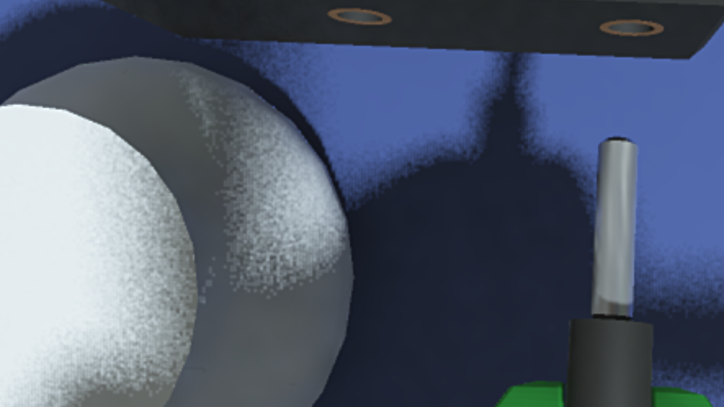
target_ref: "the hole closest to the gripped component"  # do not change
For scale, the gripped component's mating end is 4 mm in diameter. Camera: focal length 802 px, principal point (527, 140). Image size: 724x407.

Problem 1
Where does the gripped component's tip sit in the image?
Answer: (618, 140)
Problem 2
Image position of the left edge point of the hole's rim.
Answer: (608, 27)
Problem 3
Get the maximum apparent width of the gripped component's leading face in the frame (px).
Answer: 28 px
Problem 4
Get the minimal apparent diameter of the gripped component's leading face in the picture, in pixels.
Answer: 8 px
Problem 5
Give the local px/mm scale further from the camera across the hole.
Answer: 2.5
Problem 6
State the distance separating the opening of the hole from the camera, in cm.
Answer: 7.7 cm
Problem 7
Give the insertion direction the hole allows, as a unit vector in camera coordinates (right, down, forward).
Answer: [0.05, -0.99, 0.09]
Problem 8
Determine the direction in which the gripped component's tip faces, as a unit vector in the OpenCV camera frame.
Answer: [0.07, -0.96, 0.28]
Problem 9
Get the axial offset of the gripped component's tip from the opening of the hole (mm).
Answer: 10.1 mm
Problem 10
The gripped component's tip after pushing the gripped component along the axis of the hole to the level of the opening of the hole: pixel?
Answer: (622, 42)
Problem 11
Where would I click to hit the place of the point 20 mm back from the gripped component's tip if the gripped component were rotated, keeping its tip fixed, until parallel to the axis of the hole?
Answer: (609, 341)
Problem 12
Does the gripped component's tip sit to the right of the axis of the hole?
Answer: No
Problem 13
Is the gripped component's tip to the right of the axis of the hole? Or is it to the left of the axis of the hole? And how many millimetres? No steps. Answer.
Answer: Left, 0.8 mm
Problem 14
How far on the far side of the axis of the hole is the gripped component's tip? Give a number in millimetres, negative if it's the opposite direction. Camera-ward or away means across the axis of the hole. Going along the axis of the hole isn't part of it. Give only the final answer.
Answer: 6.4
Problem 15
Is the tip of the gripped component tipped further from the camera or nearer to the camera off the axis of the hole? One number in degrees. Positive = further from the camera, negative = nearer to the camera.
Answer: 11
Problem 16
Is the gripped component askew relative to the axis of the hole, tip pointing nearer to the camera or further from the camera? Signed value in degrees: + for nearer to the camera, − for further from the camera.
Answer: -11
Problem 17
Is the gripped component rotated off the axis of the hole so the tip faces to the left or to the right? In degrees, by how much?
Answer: 0°
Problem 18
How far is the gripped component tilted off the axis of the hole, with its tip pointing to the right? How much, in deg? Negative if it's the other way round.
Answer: 0
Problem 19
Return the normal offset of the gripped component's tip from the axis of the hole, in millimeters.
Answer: 6.5 mm
